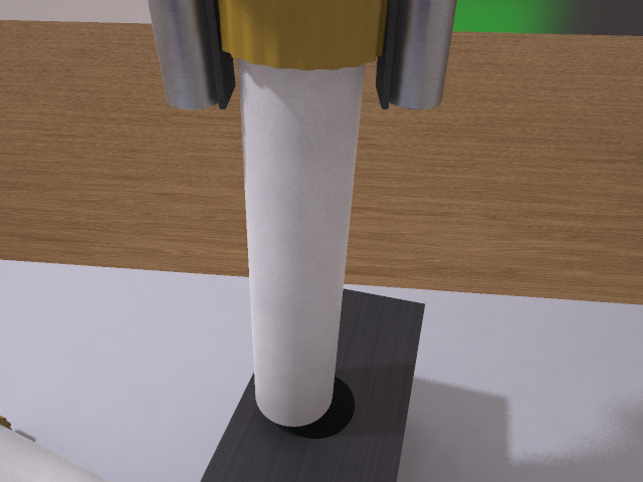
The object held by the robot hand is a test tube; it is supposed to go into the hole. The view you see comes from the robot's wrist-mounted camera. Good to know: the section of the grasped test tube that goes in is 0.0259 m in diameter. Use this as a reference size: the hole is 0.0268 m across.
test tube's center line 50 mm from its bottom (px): (296, 282)
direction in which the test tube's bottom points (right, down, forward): [-0.05, 0.81, 0.59]
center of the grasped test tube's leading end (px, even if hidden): (294, 394)

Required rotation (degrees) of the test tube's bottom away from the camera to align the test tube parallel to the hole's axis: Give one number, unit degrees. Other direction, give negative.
0
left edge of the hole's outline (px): (277, 405)
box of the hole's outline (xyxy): [277, 372, 354, 438]
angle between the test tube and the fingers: 3°

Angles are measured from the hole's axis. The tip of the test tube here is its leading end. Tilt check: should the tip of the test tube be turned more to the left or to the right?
right

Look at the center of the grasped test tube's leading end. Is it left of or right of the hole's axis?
left
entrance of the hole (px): (316, 403)
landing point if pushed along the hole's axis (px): (294, 403)
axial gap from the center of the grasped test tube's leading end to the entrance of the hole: 5 mm
